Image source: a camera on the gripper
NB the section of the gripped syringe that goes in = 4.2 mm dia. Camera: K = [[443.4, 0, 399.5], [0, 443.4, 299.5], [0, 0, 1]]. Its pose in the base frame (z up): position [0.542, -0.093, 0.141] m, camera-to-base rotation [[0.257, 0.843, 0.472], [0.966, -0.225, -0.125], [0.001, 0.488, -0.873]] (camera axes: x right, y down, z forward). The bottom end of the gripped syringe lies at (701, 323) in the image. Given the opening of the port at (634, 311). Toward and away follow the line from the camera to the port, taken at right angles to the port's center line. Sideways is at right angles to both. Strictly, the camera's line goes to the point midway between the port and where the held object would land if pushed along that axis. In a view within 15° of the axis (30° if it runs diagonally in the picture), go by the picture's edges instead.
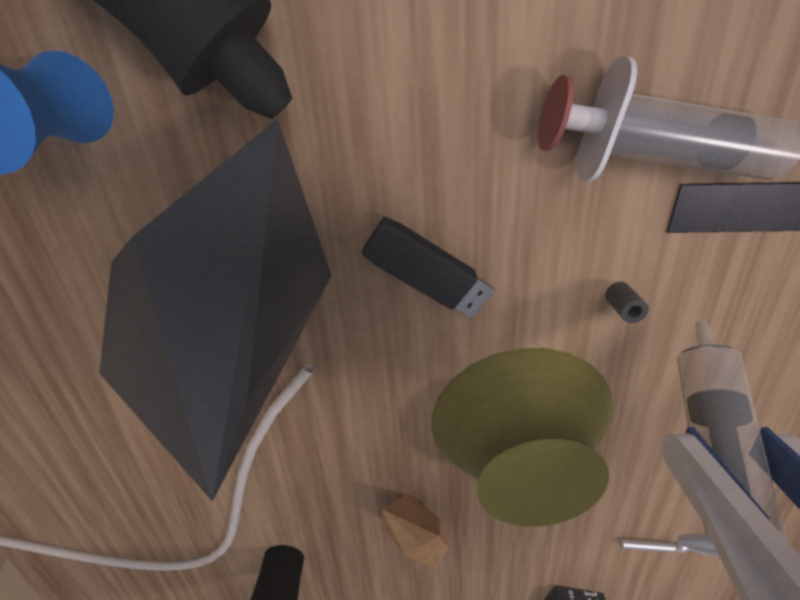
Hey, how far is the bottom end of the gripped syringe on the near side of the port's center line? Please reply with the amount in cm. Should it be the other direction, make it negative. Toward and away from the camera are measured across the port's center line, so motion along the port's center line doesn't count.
-1.29
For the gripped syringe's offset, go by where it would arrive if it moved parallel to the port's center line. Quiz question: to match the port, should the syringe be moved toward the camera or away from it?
Toward it
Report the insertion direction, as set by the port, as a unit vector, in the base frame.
[0.00, 0.00, -1.00]
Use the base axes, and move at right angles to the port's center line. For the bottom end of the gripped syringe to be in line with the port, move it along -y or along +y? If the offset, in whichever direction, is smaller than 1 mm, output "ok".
-y
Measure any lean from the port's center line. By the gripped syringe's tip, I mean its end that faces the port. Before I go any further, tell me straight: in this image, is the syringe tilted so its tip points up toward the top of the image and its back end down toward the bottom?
Yes
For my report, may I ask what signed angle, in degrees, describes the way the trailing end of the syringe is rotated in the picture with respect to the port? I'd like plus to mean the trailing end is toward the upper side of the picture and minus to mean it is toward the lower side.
-28°
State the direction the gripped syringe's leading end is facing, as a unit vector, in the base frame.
[-0.40, 0.30, -0.87]
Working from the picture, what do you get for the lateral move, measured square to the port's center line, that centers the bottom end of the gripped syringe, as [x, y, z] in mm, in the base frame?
[-3.7, -17.5, 0.0]
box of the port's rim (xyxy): [627, 305, 642, 317]
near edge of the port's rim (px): (630, 307)
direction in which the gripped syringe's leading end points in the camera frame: [0.19, -0.83, 0.53]
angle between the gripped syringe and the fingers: 32°
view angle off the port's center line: 41°
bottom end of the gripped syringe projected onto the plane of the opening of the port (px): (685, 309)
